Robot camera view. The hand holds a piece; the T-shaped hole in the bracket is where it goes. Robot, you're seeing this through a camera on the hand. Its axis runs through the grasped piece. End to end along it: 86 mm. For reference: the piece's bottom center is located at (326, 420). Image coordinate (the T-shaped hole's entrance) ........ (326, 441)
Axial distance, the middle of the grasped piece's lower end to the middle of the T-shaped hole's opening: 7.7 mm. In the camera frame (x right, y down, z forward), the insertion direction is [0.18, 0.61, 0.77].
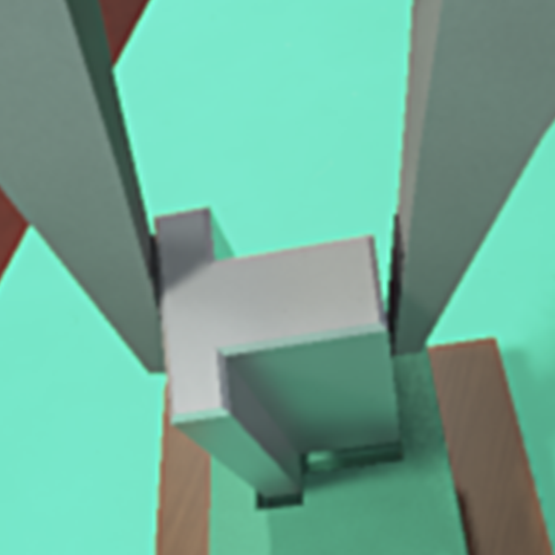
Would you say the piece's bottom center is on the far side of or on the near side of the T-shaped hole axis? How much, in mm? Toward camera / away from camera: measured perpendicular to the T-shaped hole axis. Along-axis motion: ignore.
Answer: 0.0 mm

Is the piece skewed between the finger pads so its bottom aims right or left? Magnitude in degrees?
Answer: Right, 7 deg

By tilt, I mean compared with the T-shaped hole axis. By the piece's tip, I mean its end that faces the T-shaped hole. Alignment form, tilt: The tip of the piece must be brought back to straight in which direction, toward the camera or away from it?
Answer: The tip must be brought back 27° toward the camera.

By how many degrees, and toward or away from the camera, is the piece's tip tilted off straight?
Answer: 27 degrees, away from the camera.

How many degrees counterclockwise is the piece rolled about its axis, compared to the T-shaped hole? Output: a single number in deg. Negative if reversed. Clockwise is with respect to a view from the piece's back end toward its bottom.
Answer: 0

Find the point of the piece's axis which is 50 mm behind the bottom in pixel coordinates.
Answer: (299, 363)

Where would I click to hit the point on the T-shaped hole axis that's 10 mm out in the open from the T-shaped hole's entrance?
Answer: (321, 415)

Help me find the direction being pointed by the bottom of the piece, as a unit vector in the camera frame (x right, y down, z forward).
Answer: [0.18, 0.18, 0.97]

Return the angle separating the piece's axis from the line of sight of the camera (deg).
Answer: 14 deg

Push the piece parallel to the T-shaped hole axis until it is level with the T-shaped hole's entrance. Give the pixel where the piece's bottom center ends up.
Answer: (330, 440)
